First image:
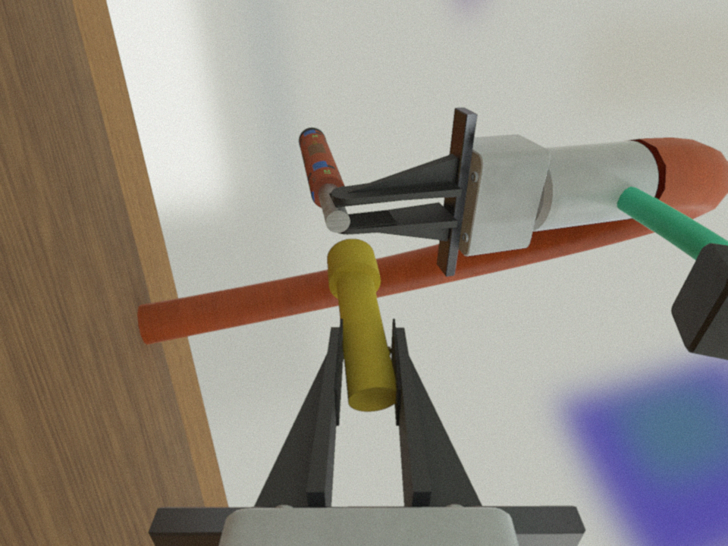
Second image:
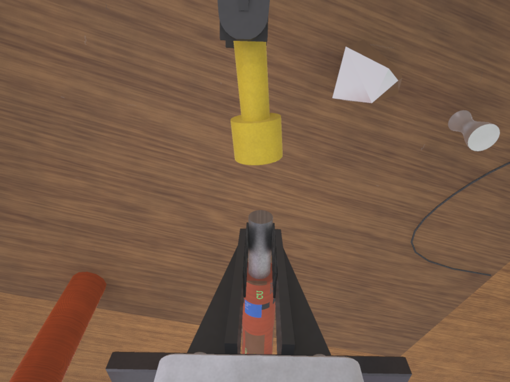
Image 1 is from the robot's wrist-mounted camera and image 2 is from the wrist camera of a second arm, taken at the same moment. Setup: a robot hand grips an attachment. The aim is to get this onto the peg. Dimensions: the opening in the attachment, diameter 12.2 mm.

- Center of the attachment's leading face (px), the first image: (350, 257)
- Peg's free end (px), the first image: (337, 222)
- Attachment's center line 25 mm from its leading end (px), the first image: (357, 297)
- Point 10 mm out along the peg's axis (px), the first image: (340, 231)
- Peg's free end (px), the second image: (260, 216)
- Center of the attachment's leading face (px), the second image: (258, 157)
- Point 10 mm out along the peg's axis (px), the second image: (261, 198)
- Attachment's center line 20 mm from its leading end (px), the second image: (255, 109)
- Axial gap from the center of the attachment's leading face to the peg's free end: 31.1 mm
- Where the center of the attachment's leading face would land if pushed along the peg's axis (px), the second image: (257, 217)
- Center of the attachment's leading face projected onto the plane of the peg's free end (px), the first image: (340, 224)

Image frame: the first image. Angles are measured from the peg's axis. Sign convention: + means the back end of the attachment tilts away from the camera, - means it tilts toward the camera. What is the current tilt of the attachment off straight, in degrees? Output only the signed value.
+4

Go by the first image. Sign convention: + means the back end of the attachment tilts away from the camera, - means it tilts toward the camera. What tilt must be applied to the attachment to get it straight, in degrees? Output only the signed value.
-4

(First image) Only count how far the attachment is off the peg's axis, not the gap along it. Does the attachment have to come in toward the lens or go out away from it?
in

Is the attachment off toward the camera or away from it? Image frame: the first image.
away

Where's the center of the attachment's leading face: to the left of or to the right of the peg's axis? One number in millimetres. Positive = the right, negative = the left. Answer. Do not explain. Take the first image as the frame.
+0.6

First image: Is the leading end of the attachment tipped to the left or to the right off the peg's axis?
Right

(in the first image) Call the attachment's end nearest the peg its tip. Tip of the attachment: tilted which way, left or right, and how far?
5° to the right
